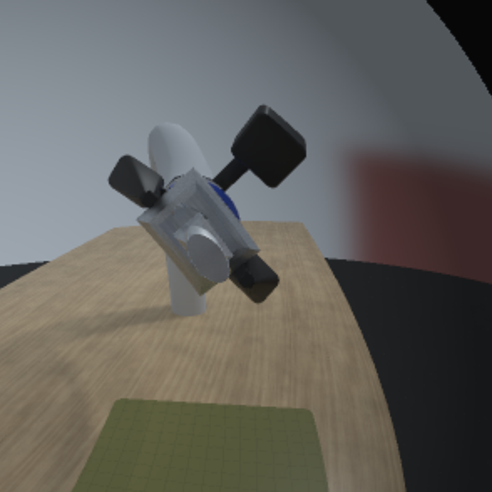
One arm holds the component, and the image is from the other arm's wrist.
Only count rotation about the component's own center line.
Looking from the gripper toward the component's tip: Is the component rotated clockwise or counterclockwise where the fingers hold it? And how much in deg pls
13 degrees counterclockwise

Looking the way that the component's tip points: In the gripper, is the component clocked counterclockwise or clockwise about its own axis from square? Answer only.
Counterclockwise

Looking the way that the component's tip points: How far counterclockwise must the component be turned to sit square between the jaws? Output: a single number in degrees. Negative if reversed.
-13

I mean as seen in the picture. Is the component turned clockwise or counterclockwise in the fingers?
Clockwise

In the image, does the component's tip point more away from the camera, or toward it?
Toward
